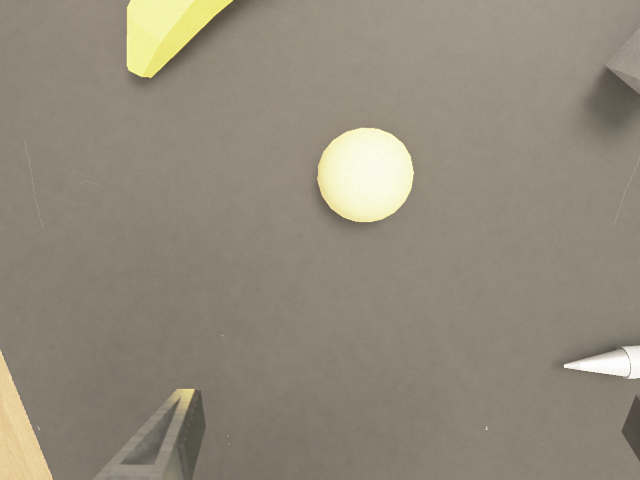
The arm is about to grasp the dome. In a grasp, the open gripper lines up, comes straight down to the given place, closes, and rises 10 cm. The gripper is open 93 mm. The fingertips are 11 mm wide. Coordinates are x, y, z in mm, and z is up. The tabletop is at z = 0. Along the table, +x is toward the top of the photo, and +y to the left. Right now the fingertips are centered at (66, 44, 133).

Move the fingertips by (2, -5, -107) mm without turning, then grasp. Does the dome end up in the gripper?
No.

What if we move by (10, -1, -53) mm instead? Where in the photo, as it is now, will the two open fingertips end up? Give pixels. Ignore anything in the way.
(239, 250) and (549, 252)

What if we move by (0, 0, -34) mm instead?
(229, 315) and (565, 318)

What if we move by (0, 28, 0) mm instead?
(76, 406) and (497, 411)
